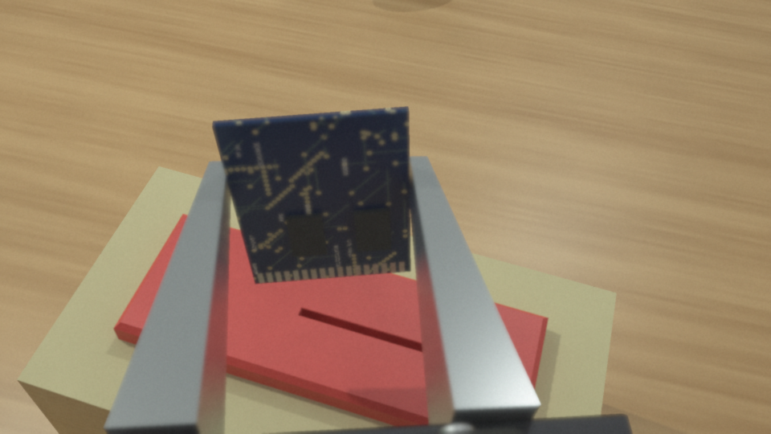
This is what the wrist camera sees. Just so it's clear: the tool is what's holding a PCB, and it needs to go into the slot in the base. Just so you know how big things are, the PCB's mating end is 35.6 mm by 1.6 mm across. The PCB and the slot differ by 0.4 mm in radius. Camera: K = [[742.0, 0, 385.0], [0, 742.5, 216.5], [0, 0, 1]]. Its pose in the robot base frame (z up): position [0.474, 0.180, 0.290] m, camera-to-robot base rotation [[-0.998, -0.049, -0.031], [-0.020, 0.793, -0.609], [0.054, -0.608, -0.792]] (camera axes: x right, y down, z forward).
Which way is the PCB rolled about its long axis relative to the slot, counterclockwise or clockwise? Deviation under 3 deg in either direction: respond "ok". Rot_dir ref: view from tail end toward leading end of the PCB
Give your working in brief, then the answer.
Across its leading end, its midline runs from (255, 281) to (410, 269)
Matched to the slot, that would run from (261, 259) to (407, 292)
So it's rolled about 21° counterclockwise
So: Counterclockwise

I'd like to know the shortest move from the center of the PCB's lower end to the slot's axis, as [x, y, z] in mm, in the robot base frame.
[-7.9, -4.3, 0.0]

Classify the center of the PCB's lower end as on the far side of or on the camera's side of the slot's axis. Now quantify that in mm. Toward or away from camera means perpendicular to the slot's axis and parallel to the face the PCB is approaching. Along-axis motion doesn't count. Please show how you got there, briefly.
Leading end at (333, 275), slot at (363, 330)
Gap along the axis ≈ 33.0 mm
Pushed straight in, it lands at (333, 343)
Its miss has a component of 13.9 px towards the camera
Scale that way ≈ 3.35 px/mm
Offset = 13.9 / 3.35 = 4.1 mm
So: 4.1 mm to the camera's side

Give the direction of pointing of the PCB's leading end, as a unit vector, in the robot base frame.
[-0.09, 0.07, -0.99]

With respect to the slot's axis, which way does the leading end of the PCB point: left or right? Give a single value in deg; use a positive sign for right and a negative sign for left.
5

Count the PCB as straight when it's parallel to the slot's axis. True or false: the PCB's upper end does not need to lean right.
false

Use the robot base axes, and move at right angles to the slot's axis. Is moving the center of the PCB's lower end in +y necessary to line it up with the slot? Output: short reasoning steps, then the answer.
Move right ≈ 8.0 mm, along [-1.00, -0.02, 0.00]
Move away from the camera ≈ 4.1 mm, along [0.02, -1.00, 0.00]
y: 8.0 × -0.02 + 4.1 × -1.0 = -4.3 mm
So: No

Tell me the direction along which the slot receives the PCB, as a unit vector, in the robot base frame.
[0.00, 0.00, -1.00]

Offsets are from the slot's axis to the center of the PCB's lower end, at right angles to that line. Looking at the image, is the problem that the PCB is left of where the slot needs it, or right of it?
It's left of it.

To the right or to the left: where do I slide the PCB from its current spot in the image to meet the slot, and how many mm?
To the right, 8.0 mm

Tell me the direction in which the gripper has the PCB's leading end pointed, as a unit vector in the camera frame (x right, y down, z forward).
[0.03, 0.66, 0.75]

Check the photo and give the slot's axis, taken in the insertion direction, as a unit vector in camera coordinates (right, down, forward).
[-0.05, 0.61, 0.79]
